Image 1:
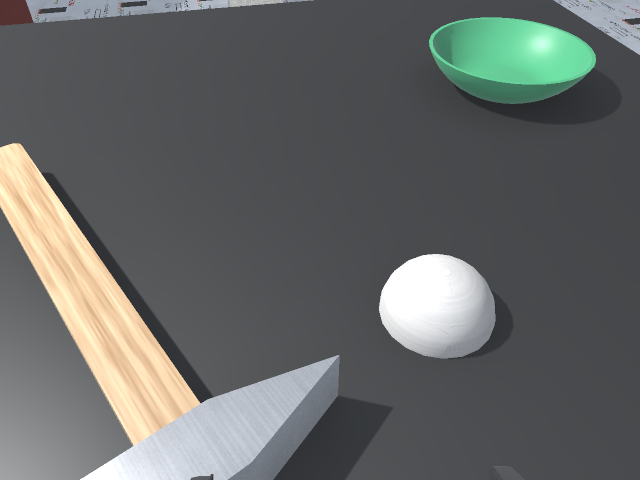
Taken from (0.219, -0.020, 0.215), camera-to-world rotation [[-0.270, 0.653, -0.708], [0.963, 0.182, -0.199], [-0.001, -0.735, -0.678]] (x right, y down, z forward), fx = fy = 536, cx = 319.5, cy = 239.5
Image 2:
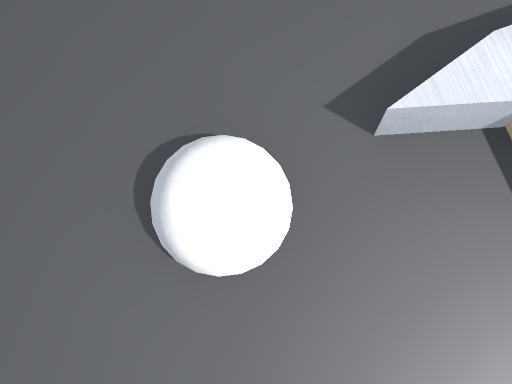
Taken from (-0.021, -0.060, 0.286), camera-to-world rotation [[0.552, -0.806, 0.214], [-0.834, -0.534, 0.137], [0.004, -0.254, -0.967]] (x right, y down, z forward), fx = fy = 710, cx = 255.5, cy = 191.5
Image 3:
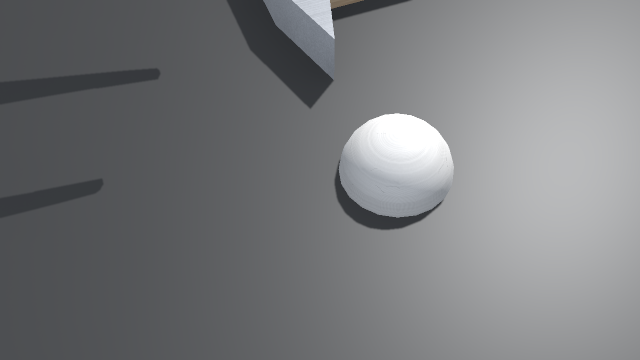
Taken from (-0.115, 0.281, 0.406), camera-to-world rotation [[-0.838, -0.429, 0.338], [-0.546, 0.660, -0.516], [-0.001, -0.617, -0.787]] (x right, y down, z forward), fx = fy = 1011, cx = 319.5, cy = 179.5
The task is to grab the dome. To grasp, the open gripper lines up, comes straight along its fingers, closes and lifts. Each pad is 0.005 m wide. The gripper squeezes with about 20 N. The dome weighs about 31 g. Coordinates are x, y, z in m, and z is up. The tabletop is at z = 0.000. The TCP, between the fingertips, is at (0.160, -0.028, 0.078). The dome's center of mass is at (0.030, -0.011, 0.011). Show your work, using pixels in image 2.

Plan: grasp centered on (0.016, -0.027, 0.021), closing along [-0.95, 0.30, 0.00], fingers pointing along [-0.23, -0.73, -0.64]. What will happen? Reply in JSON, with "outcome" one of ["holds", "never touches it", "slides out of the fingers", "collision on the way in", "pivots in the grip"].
Open fingertips: (159, 303) and (303, 188)
Their height above the table: 0.021 m
Way in: clear.
The fingers overlap it by 0.014 m from their tips.
They meet a corner or a slope.
That's too steep for friction to hold.
Answer: {"outcome": "slides out of the fingers"}
